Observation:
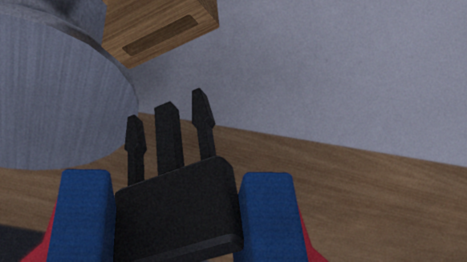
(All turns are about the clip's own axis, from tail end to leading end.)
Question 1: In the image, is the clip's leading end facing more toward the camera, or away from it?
away
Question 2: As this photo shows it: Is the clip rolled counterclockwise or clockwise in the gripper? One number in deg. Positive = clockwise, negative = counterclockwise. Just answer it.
-31
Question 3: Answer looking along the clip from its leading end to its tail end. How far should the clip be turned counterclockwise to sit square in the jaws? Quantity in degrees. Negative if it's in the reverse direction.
31
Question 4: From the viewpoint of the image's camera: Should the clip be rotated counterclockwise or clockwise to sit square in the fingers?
clockwise
